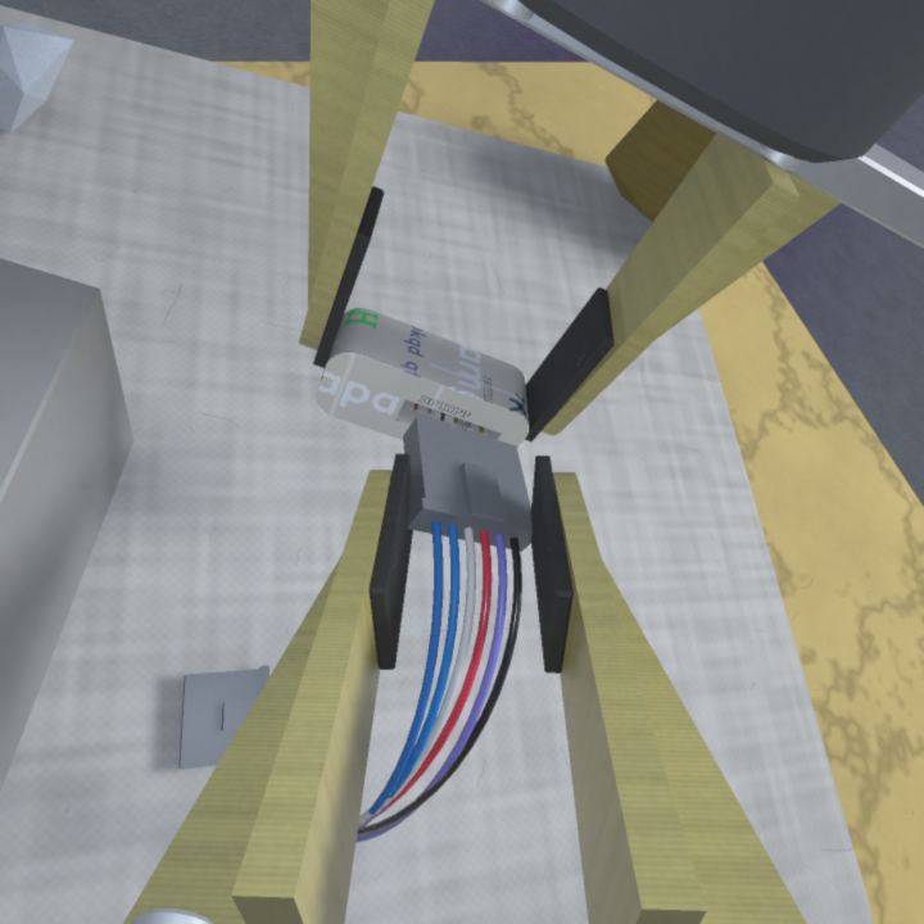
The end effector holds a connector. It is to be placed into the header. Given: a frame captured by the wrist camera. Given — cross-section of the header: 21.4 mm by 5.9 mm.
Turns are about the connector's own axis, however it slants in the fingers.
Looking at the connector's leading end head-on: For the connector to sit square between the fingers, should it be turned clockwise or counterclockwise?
Clockwise
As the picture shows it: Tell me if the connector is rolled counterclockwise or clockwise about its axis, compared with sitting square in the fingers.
Clockwise
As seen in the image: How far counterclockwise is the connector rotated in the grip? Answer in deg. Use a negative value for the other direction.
-30
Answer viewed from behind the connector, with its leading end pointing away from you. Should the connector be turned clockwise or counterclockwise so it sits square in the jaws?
Counterclockwise
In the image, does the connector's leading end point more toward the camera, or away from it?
Away
